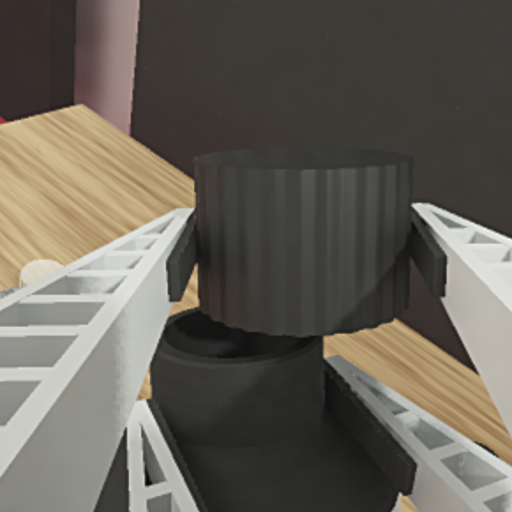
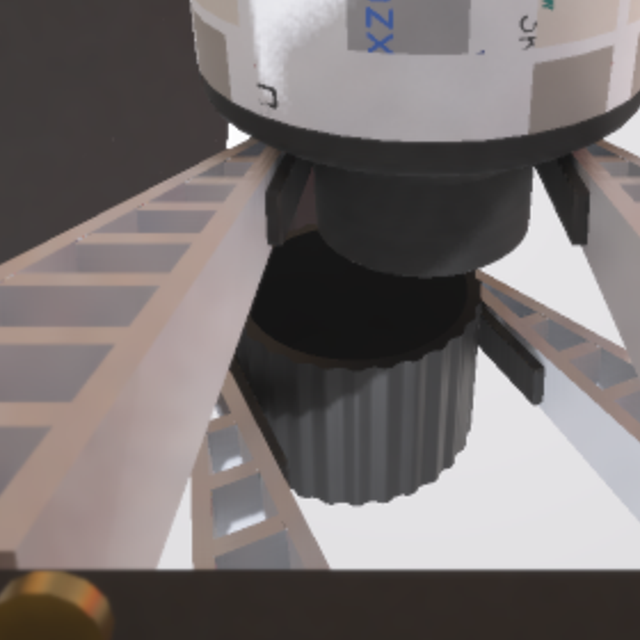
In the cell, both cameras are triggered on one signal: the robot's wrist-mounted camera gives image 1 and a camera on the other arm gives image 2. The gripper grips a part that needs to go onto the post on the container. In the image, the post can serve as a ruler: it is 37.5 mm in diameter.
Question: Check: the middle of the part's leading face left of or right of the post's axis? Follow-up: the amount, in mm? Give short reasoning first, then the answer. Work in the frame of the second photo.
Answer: Leading end at (356, 284), post at (422, 217)
Gap along the axis ≈ 7.7 mm
Pushed straight on, it lands at (355, 247)
Its miss has a component of 67.0 px left
Scale that way ≈ 5.81 px/mm
Offset = 67.0 / 5.81 = 11.5 mm
So: left, 11.5 mm
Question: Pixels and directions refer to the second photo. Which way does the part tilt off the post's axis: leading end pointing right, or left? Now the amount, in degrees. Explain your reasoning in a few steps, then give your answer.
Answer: Leading end at (356, 284)
20 mm back along its center line: (356, 373)
If it were straight, that would be at (359, 374)
The difference has a component of 2.4 px left
At about 5.5 px/mm, that's 2.4 / 5.5 = 0.4 mm
Its tail end leans asin(0.4 / 20) = 1° that way, so its leading end points right
So: right, 1 degree
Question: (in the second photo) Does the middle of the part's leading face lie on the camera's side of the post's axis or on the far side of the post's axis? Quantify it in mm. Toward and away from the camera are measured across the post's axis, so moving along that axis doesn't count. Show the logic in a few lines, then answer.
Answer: The second photo: leading end at (356, 284), post at (422, 217)
The first photo: leading end at (303, 298), post at (236, 328)
Let g be the gap along the axis, d the offset away from the second photo's camera, and s the offset to the right in the second photo
s ≈ -11.5 mm
In the second photo it looks 11.7 mm out along the axis: 0.85 g - 0.53 d - 0.02 s = 11.7
In the first photo it looks 5.4 mm out along the axis: 0.93 g + 0.34 d - 0.12 s = 5.4
Solving: g = 7.7 mm, d = -9.3 mm
So: camera's side, 9.3 mm
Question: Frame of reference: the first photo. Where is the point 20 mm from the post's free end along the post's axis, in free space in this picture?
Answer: (232, 238)
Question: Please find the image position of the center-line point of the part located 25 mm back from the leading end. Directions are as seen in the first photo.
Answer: (303, 178)
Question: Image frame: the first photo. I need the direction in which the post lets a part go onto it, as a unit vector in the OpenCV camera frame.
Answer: [0.02, 0.97, 0.22]
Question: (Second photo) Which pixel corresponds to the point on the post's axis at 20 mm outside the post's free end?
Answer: (421, 308)
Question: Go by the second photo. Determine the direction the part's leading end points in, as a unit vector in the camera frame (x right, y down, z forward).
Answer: [0.03, -0.88, -0.48]
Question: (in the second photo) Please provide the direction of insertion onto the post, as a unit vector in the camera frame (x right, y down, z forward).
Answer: [0.01, -0.88, -0.47]
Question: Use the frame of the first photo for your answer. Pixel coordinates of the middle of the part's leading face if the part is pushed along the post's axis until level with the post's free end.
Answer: (303, 333)
